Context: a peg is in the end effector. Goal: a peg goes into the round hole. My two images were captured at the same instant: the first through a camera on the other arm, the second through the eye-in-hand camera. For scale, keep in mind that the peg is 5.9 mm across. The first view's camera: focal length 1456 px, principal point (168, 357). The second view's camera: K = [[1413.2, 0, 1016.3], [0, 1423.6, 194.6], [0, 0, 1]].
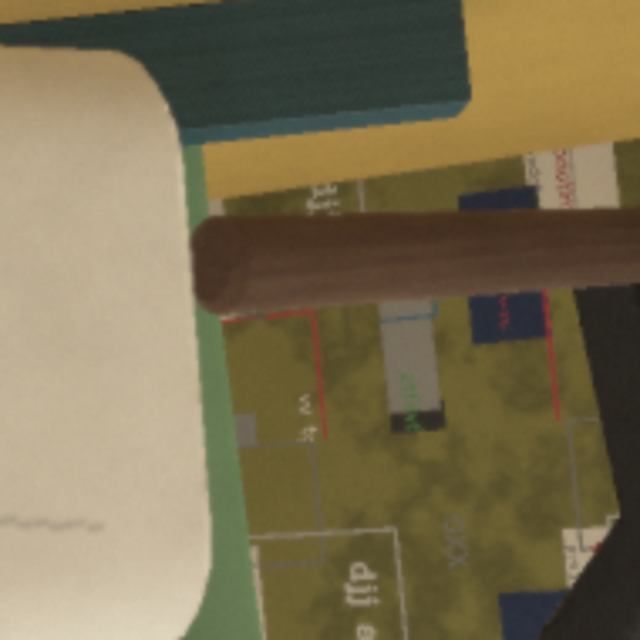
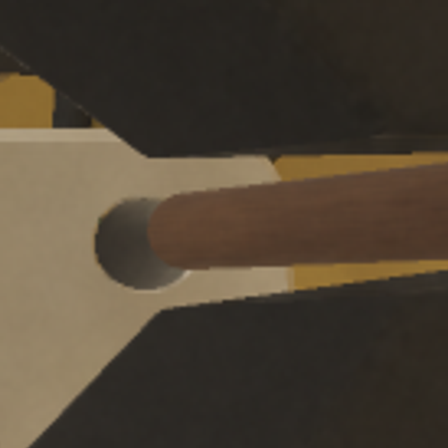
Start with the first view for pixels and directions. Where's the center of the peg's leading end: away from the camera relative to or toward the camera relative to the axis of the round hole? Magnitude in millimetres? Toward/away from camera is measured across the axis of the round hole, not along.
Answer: Toward, 0.3 mm

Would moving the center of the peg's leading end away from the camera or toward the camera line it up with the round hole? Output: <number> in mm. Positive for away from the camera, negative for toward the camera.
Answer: 0.3

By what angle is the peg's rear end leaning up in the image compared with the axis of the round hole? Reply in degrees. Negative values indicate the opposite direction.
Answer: 0

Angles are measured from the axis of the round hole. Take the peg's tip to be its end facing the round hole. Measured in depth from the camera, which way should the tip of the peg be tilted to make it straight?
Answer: Away from the camera

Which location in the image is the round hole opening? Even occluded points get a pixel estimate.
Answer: (106, 272)

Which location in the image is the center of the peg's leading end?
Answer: (206, 265)

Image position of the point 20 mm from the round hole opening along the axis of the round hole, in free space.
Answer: (370, 258)

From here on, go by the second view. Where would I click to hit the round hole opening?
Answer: (147, 243)

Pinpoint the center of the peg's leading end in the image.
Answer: (185, 231)

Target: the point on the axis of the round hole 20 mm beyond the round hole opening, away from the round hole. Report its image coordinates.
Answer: (265, 216)

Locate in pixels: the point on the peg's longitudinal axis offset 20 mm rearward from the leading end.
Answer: (313, 221)

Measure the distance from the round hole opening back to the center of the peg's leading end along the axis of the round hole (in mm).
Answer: 6.8 mm

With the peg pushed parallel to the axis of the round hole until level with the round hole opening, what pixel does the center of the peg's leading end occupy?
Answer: (148, 240)

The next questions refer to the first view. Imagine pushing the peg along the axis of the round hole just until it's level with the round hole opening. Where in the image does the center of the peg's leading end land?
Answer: (108, 271)
